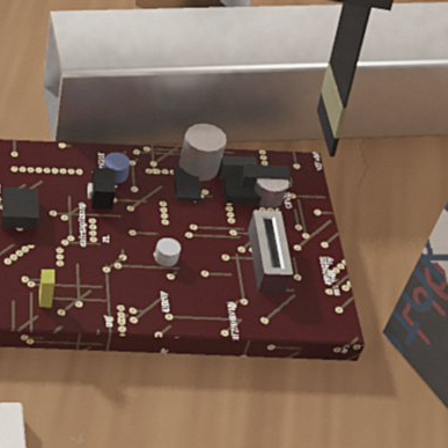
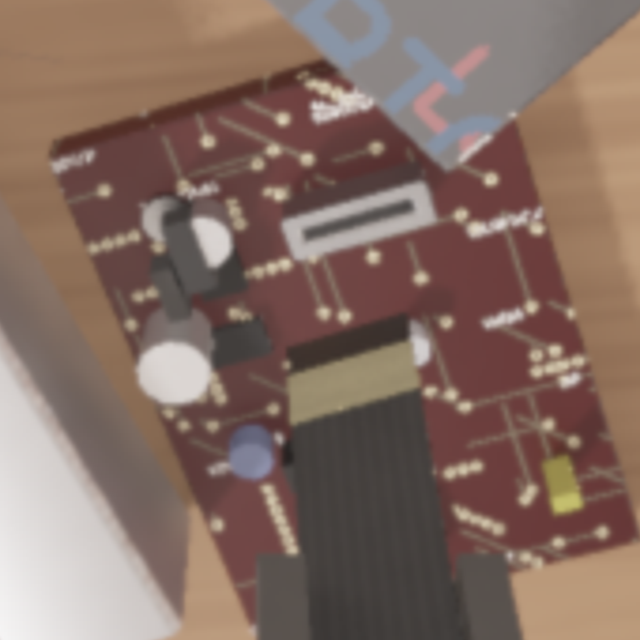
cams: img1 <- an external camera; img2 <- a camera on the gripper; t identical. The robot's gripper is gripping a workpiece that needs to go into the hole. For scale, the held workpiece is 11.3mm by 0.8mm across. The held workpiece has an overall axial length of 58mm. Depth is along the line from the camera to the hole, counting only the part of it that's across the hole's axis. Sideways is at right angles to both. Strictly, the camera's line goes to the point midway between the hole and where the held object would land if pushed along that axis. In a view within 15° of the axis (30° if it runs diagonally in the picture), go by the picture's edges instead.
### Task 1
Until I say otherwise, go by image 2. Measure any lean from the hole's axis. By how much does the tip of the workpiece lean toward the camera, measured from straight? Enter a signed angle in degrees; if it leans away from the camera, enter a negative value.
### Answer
5°

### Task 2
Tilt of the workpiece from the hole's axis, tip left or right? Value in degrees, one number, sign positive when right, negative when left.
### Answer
-1

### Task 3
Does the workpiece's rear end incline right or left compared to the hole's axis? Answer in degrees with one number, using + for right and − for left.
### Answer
+1

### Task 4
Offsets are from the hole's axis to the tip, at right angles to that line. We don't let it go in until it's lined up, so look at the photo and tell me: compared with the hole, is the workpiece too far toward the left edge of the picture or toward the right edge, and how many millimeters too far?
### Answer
Toward the left edge, 2.0 mm

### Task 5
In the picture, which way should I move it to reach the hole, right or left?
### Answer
right

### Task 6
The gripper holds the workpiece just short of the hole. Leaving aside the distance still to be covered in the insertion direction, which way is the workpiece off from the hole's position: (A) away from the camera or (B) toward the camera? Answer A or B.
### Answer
B
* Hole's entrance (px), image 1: [272, 241]
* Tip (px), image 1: [325, 133]
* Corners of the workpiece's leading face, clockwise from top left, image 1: [316, 110], [321, 110], [334, 156], [329, 157]
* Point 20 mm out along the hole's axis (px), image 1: [301, 158]
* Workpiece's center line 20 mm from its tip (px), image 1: [350, 31]
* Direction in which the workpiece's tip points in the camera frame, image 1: [0.05, 0.61, 0.79]
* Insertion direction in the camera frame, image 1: [-0.04, 0.61, 0.79]
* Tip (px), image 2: [347, 332]
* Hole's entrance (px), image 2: [358, 221]
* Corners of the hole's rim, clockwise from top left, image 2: [300, 230], [412, 199], [416, 212], [305, 243]
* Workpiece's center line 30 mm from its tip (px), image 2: [376, 595]
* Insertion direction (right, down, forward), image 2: [0.03, -0.38, 0.92]
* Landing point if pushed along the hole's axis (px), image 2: [337, 201]
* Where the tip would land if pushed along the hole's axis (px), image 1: [288, 236]

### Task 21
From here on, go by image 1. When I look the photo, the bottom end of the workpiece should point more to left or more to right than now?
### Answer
left

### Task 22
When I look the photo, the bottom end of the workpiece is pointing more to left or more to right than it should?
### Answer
right
